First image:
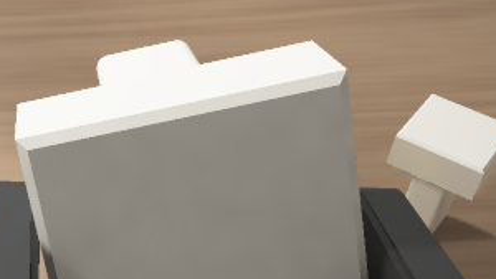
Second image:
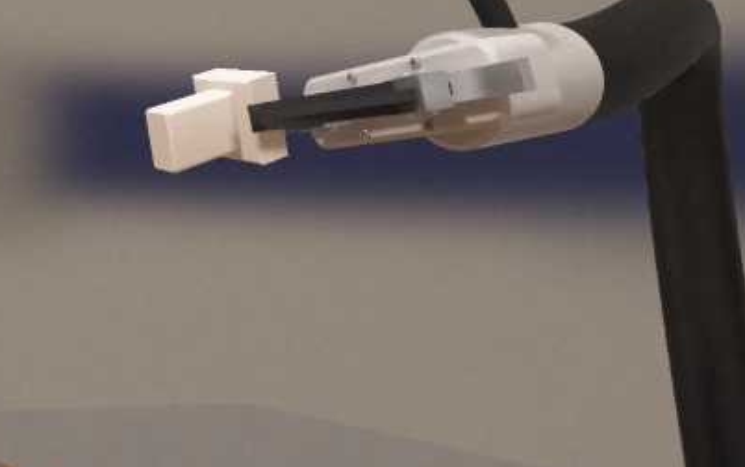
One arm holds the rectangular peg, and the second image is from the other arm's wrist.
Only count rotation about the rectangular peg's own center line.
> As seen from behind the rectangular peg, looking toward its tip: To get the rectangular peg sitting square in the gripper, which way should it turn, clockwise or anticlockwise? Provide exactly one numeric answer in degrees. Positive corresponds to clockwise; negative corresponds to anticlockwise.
13.5
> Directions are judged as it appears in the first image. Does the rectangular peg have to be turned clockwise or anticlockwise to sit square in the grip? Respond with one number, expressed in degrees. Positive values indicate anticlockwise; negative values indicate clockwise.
-13.5
